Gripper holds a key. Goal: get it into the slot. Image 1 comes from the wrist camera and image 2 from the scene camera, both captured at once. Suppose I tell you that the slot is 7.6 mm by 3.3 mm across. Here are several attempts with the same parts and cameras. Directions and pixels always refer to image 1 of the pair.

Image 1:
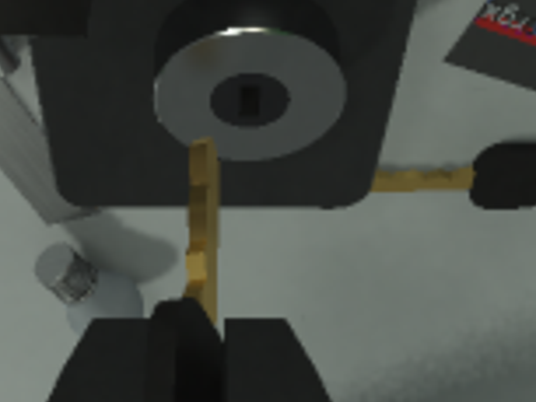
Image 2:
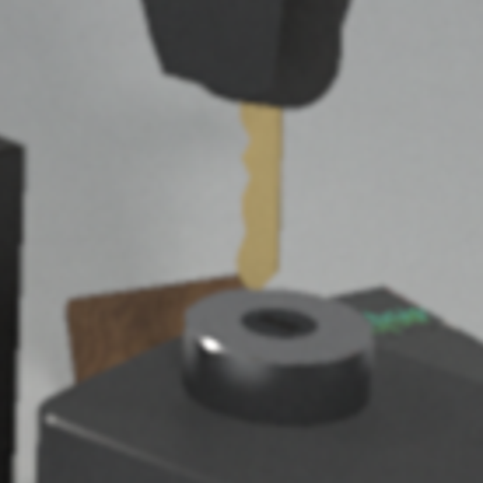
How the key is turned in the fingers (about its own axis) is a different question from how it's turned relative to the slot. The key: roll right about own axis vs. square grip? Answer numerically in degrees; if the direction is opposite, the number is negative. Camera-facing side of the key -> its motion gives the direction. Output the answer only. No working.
-19
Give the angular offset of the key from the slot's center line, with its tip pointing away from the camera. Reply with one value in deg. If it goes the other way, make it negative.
0

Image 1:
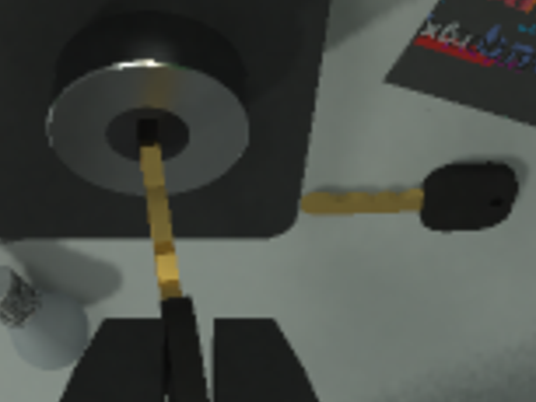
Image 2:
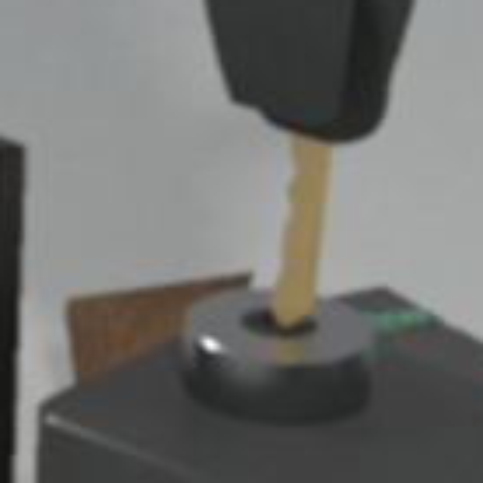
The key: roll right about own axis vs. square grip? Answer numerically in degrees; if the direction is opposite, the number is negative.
0
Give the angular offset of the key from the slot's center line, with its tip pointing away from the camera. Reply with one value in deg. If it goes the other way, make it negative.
1

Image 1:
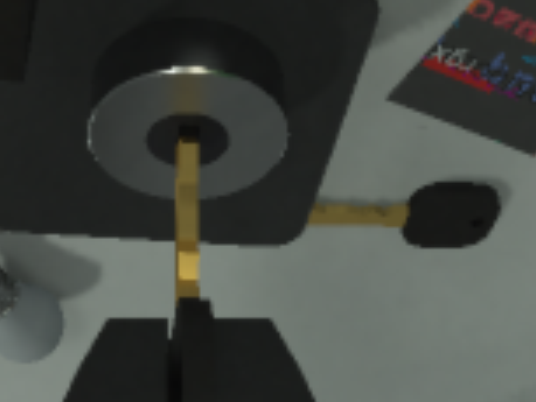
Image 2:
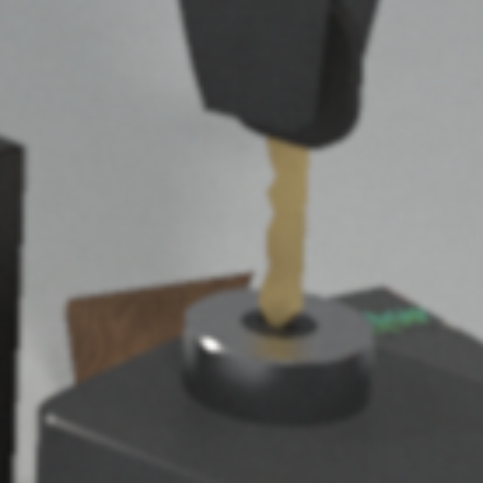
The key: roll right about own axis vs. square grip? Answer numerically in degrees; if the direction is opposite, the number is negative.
6
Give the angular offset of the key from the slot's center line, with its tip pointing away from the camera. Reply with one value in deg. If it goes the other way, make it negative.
0
